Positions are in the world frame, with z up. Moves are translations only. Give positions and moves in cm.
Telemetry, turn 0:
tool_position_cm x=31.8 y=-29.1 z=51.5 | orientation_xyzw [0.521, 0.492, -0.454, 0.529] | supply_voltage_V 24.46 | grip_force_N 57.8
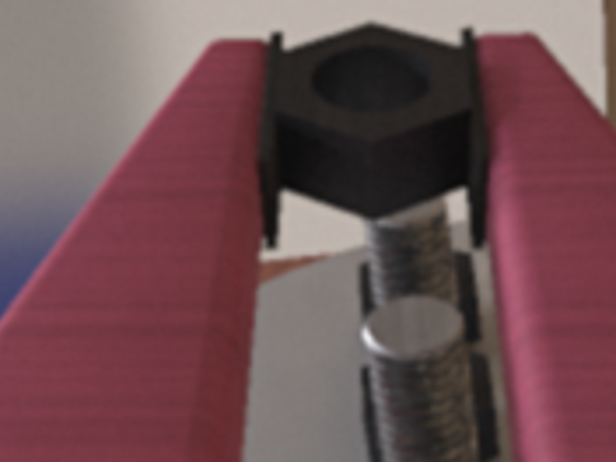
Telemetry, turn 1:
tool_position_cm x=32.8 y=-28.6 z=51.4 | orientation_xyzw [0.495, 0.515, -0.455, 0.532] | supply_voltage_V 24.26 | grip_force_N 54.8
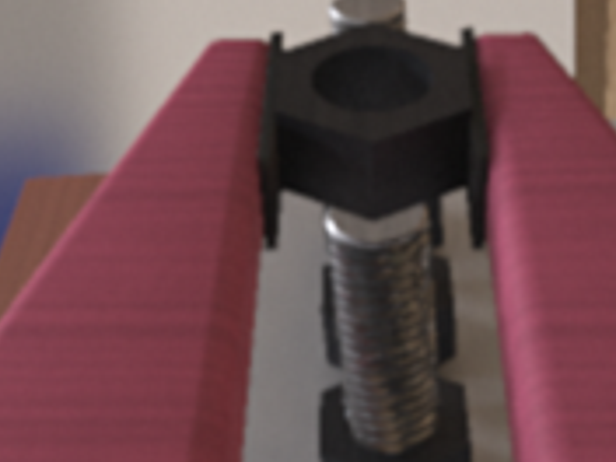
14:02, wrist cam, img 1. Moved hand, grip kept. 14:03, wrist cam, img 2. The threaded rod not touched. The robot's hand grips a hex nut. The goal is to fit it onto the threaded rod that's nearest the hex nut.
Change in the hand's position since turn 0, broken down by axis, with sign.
x=1.0 y=0.5 z=-0.1
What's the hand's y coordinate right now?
-28.6
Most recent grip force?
54.8 N
